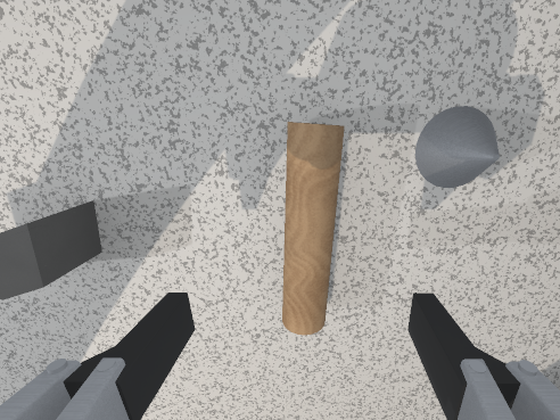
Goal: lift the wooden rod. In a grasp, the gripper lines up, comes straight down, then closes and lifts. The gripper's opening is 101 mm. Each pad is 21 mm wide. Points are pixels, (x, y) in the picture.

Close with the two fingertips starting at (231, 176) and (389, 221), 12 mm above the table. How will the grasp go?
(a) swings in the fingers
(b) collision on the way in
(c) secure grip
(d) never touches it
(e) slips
c
